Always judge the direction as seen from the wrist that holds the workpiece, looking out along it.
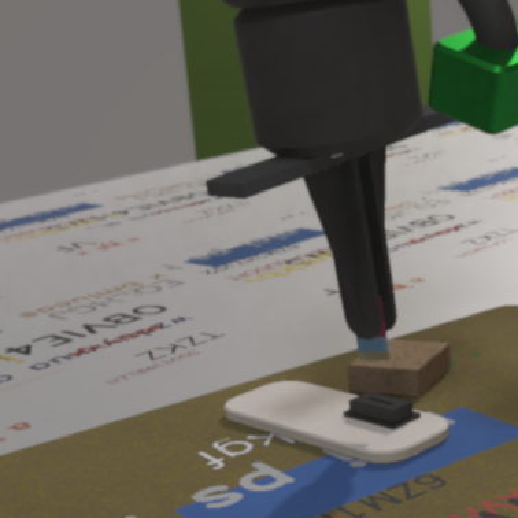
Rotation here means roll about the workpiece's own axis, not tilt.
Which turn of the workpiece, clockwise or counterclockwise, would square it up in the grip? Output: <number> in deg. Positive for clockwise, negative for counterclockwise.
29

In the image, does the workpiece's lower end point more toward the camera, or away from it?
away
